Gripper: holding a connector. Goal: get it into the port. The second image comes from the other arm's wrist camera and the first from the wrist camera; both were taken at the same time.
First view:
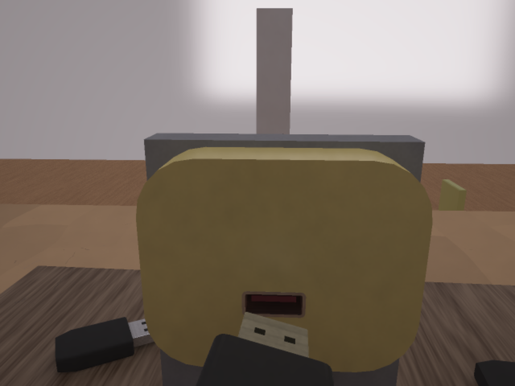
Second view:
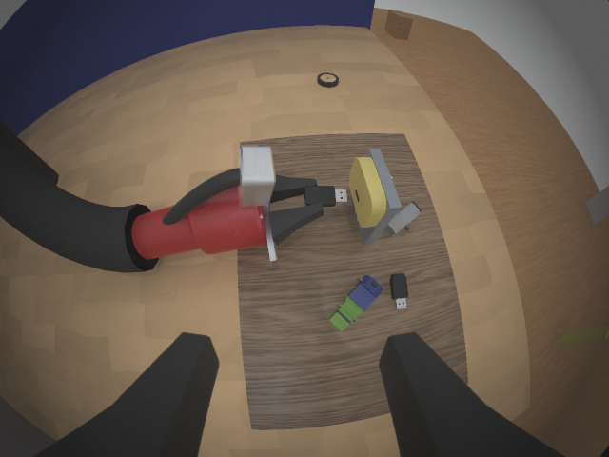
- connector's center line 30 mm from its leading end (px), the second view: [315, 196]
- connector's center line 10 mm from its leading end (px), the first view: [269, 361]
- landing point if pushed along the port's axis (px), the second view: [357, 194]
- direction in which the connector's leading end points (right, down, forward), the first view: [0.10, -0.17, 0.98]
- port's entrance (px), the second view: [357, 195]
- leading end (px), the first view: [273, 330]
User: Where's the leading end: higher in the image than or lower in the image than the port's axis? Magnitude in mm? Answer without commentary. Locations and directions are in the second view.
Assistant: higher, 0.7 mm
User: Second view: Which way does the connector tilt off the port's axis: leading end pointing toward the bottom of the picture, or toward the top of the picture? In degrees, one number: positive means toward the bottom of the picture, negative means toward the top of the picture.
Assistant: 6.0
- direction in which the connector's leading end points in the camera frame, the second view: [0.99, -0.03, 0.13]
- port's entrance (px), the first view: [273, 304]
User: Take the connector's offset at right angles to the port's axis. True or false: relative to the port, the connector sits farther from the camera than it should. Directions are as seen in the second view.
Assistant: False
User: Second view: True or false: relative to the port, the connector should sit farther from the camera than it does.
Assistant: True
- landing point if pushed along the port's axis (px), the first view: [274, 298]
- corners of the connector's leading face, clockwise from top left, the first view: [245, 310], [308, 328], [301, 350], [239, 332]
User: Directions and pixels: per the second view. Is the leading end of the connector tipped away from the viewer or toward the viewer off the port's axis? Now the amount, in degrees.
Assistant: away, 4.3°
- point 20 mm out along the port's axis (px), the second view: [337, 197]
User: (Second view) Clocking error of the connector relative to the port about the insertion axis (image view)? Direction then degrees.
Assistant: CW 13.7 deg
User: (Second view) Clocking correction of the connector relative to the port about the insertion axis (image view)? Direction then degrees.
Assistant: CCW 13.7 deg
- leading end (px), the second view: [346, 196]
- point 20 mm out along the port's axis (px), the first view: [272, 370]
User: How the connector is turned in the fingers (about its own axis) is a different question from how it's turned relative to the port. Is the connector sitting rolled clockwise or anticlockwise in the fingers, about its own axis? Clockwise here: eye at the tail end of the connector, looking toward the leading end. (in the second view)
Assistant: clockwise
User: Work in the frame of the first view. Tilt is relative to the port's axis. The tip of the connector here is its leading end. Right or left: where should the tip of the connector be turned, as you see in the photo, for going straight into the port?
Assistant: left
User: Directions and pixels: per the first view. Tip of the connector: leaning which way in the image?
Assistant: Right
